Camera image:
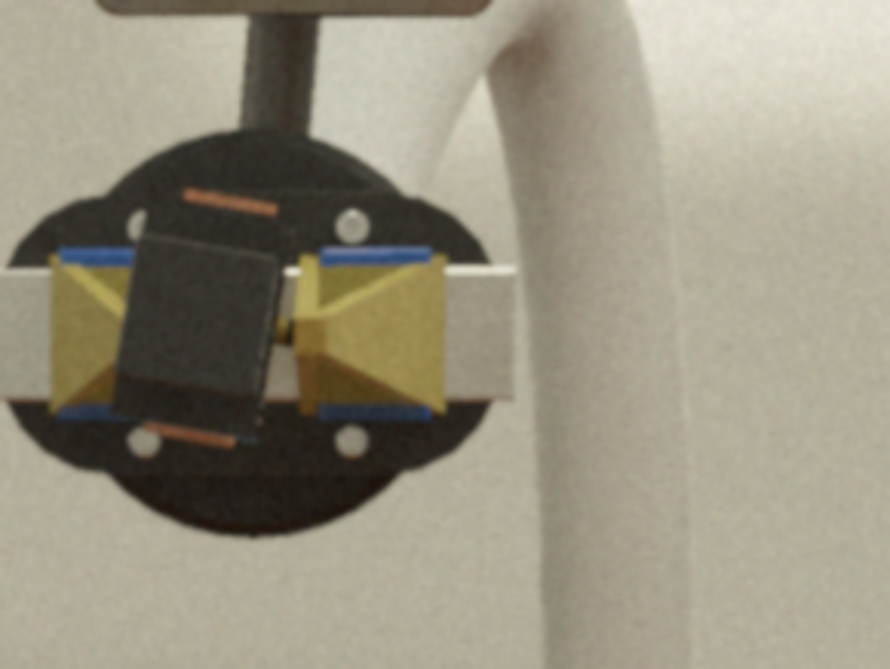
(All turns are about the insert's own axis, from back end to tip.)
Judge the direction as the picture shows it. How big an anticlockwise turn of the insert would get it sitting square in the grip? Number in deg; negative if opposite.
10.2
